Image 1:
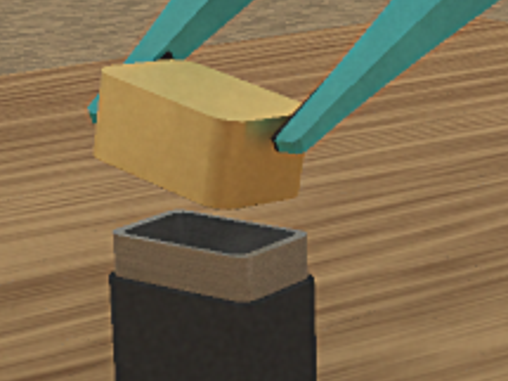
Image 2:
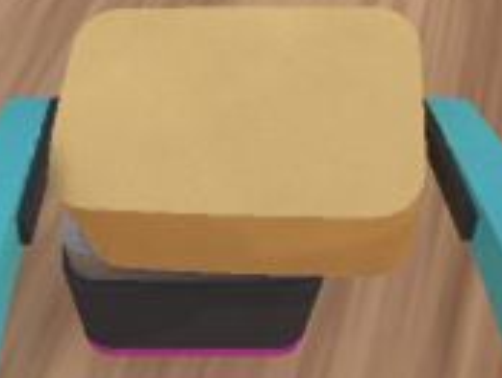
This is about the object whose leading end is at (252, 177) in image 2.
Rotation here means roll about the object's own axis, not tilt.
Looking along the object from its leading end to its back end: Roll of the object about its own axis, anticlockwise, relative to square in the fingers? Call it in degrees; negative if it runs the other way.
6
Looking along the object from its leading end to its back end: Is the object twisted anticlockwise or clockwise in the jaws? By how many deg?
anticlockwise, 6°
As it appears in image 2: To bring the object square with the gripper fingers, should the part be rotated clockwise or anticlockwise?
anticlockwise
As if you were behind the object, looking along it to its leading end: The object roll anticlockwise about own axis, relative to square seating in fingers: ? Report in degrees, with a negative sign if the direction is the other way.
-6
